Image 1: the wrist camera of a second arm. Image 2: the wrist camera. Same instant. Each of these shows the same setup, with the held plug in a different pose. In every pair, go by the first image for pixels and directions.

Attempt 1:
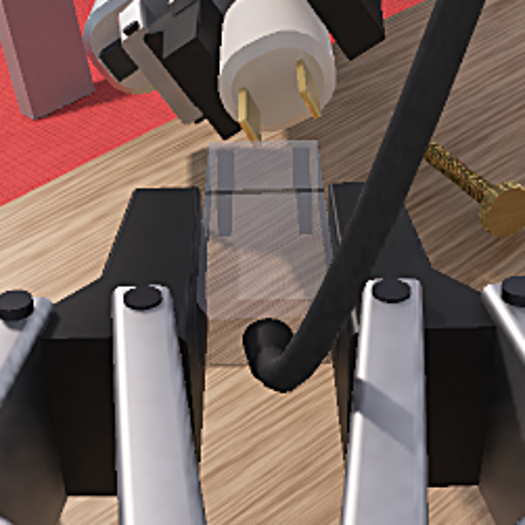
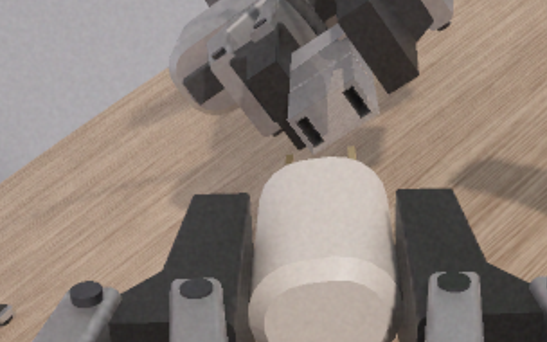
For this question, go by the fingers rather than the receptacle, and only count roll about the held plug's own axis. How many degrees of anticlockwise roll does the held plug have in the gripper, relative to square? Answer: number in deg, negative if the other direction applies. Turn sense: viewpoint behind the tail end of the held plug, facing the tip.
+6.7
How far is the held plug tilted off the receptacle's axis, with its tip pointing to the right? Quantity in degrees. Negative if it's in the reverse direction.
0.0
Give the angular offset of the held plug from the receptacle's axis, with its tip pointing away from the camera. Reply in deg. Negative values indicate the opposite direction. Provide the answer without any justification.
0.0
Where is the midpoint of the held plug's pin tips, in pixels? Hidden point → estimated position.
(279, 119)
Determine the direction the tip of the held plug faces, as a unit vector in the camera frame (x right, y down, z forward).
[0.02, 0.52, -0.85]

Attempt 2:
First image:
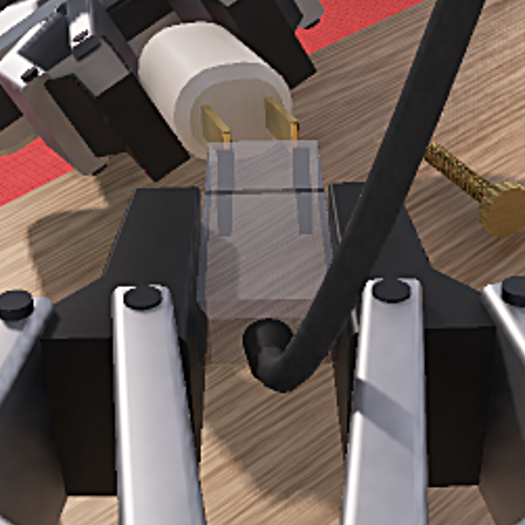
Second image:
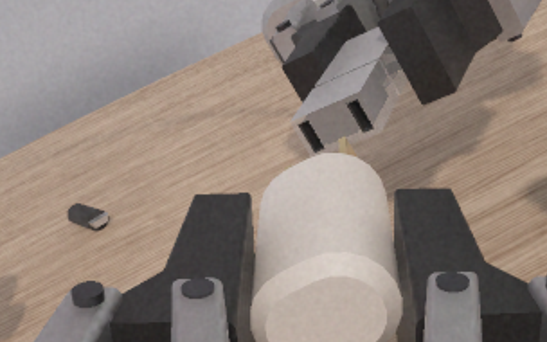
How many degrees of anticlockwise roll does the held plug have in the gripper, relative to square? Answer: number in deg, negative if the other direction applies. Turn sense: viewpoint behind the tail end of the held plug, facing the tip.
+27.9
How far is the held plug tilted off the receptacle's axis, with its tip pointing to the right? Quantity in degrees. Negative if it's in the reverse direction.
+16.0
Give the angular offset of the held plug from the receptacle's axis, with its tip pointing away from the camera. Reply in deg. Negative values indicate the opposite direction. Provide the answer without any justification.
-4.4
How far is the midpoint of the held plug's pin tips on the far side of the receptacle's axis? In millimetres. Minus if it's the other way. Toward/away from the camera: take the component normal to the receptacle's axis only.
+1.7
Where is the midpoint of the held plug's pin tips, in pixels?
(262, 143)
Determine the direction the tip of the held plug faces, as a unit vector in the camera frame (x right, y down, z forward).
[0.29, 0.43, -0.85]

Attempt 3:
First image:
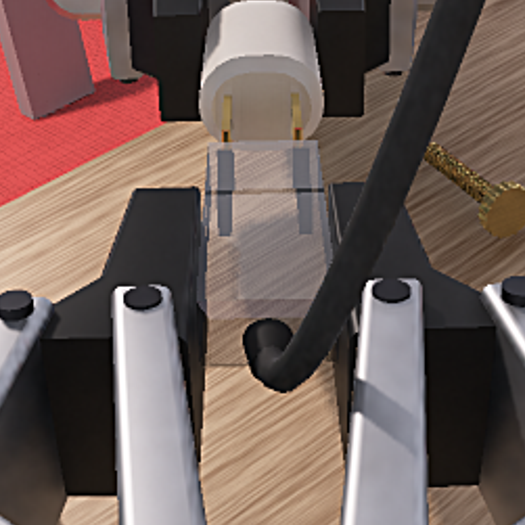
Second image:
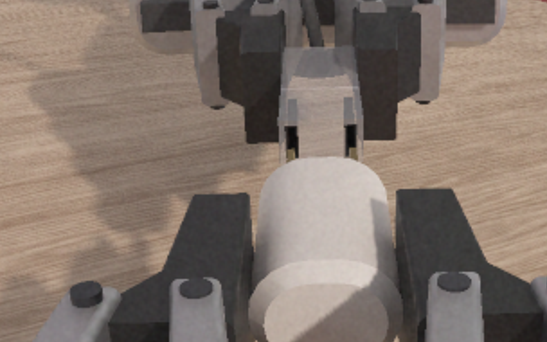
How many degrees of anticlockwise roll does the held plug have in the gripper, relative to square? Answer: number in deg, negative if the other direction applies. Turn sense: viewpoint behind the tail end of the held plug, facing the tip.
0.0
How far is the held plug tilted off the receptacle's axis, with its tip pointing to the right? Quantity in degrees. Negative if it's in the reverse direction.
-0.1
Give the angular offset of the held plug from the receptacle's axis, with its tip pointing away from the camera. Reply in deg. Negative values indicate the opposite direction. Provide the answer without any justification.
0.0
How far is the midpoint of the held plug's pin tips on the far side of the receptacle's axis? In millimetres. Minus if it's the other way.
+0.1
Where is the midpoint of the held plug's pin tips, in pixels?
(262, 145)
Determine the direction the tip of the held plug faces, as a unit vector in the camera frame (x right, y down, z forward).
[0.02, 0.52, -0.85]

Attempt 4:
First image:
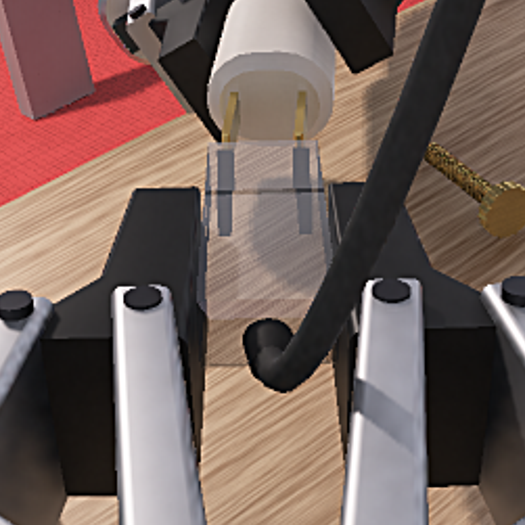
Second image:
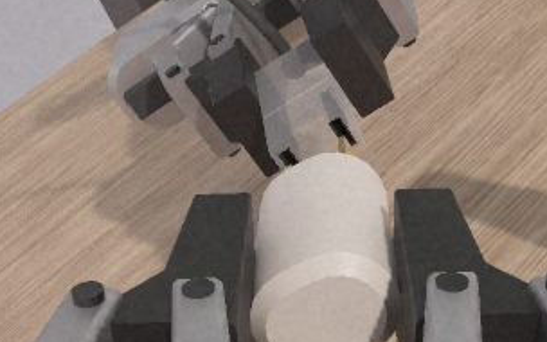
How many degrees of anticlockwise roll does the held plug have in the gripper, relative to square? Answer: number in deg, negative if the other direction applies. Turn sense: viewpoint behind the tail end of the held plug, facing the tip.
+29.4
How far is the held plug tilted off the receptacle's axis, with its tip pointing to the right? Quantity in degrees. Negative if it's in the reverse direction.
-4.9
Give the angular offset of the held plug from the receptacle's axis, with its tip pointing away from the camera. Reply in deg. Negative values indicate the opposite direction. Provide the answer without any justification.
+4.5
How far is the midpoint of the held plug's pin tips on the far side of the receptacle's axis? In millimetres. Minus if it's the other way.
-0.1
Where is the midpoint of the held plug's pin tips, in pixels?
(262, 149)
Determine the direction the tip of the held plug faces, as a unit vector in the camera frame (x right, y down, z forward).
[-0.06, 0.59, -0.81]
